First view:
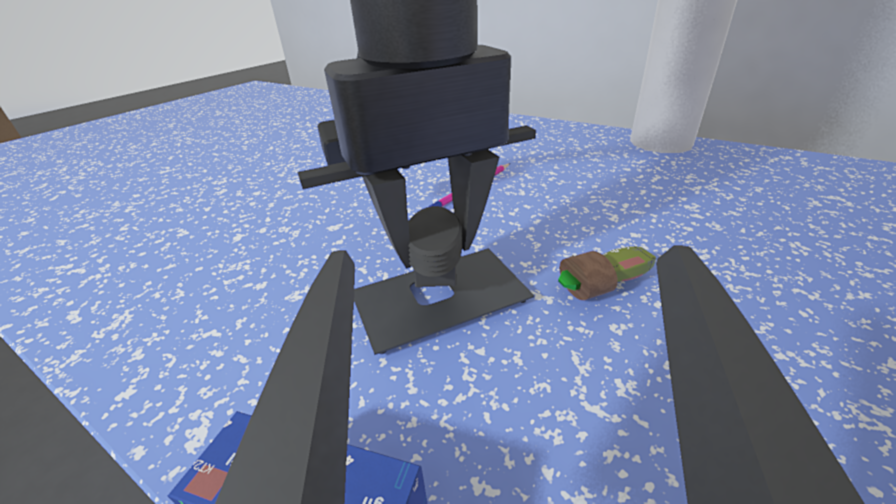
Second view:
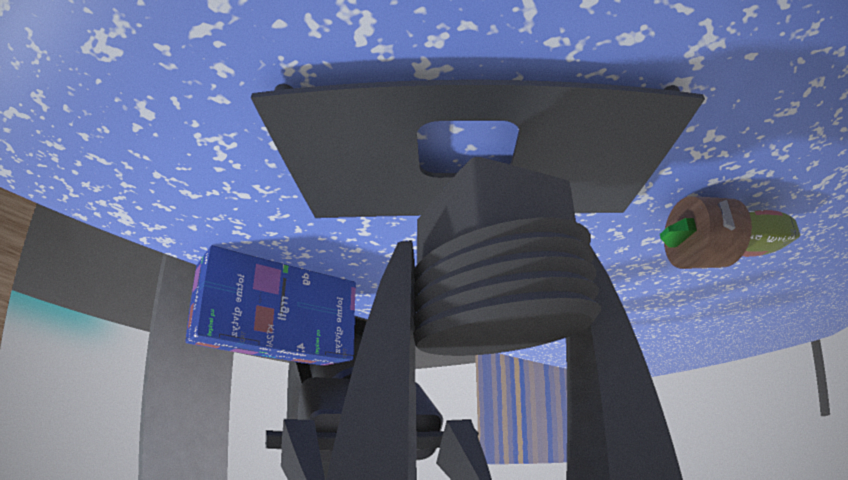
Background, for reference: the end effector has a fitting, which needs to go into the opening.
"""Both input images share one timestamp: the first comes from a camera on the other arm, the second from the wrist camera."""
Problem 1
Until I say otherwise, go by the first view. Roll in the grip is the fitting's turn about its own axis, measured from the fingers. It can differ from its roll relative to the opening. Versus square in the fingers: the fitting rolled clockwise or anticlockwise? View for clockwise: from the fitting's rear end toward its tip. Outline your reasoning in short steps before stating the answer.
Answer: Across its tip, its midline runs from (424, 278) to (449, 277)
Square in the fingers, that would run from (425, 281) to (448, 273)
So it's rolled about 24° clockwise
So: clockwise
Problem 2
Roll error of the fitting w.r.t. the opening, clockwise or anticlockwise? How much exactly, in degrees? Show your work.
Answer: Across its tip, its midline runs from (424, 278) to (449, 277)
Matched to the opening, that would run from (425, 281) to (448, 273)
So it's rolled about 24° clockwise
So: clockwise, 24°
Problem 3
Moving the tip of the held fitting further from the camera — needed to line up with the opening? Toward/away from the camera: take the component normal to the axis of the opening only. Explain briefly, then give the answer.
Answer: The first view: tip at (436, 277), opening at (431, 289)
The second view: tip at (487, 179), opening at (467, 151)
Let g be the gap along the axis, d the offset away from the first view's camera, and s the offset to the right in the first view
s ≈ 4.4 mm
In the first view it looks 7.5 mm out along the axis: 0.76 g + 0.65 d - 0.01 s = 7.5
In the second view it looks 7.3 mm out along the axis: 0.82 g - 0.52 d + 0.24 s = 7.3
Solving: g = 8.6 mm, d = 1.6 mm
So: no
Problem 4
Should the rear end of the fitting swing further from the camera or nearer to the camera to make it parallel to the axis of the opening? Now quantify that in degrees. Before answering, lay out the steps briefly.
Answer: Tip at (436, 277)
30 mm back along its center line: (433, 240)
If it were straight, that would be at (434, 239)
The difference has a component of 0.3 px nearer to the camera
At about 0.89 px/mm, that's 0.3 / 0.89 = 0.3 mm
Its rear end leans asin(0.3 / 30) = 1° that way, so its tip points further from the camera
So: further, 1°
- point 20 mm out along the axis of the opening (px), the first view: (429, 265)
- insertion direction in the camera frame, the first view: [0.04, 0.82, 0.57]
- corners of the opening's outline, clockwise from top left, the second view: (415, 121), (522, 121), (509, 176), (420, 178)
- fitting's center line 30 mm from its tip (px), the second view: (494, 295)
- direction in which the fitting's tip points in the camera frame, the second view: [-0.01, -0.92, 0.40]
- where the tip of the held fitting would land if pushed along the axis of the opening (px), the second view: (484, 151)
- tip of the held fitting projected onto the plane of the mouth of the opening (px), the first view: (437, 287)
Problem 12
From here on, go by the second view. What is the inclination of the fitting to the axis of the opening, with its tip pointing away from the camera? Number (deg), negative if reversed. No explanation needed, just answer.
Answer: -1
